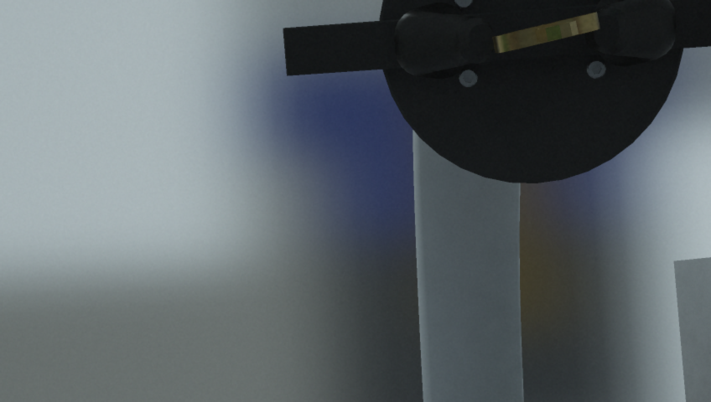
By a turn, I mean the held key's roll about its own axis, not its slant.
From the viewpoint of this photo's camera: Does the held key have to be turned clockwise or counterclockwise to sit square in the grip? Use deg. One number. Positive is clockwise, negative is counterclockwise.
9
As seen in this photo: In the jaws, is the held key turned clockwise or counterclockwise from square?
counterclockwise
